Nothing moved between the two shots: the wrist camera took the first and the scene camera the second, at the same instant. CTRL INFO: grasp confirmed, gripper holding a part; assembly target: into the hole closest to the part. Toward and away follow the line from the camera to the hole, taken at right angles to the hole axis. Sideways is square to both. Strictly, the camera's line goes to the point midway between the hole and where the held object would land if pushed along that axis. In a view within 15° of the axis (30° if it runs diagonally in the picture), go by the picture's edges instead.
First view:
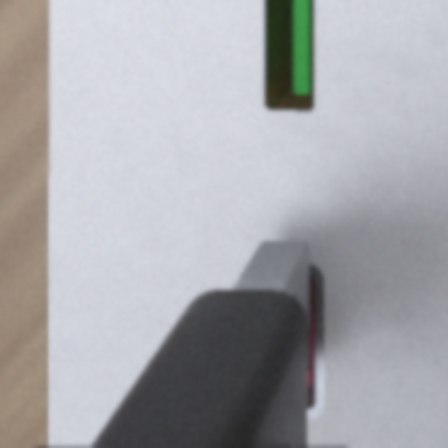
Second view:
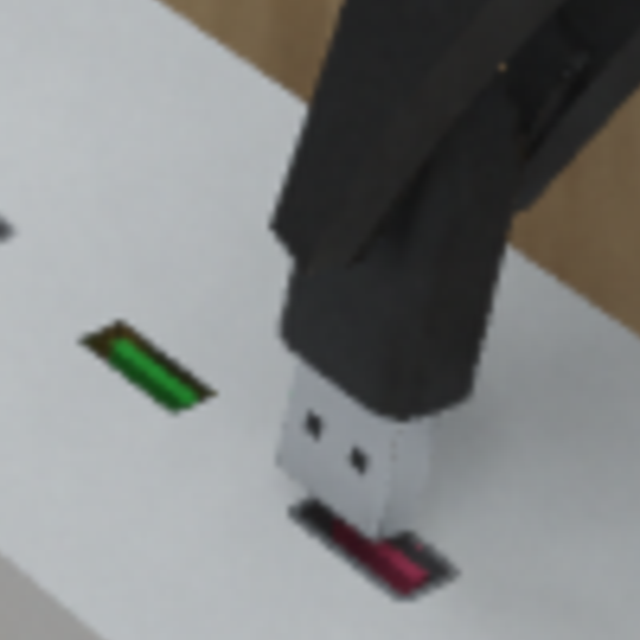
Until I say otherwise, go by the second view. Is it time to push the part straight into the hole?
Not yet. Tilt the part's tail end 6° left and 6° to the near side, pivoting on its leading end. Shift the part 2.7 mm right and 3.0 mm to the near side. Then push it straight in.
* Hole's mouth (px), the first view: (289, 339)
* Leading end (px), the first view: (285, 305)
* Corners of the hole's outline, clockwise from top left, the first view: (263, 269), (315, 273), (315, 409), (263, 404)
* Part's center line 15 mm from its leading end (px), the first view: (235, 401)
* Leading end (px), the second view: (343, 497)
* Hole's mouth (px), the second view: (372, 542)
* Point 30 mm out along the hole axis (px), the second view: (406, 224)
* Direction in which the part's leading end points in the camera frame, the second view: [-0.18, 0.92, 0.35]
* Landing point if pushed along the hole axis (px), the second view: (341, 514)
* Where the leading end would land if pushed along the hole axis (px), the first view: (292, 296)
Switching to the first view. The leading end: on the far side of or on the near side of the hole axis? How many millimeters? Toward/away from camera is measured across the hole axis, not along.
Near side, 3.3 mm
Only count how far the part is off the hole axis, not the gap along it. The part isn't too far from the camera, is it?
No, it isn't.
